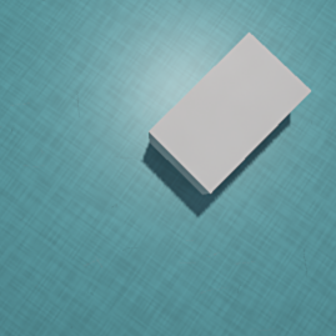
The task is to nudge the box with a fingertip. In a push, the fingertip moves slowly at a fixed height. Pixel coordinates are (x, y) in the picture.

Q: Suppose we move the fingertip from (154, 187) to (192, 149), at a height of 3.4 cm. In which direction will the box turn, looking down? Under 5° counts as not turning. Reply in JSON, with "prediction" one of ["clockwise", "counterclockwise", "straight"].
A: {"prediction": "straight"}
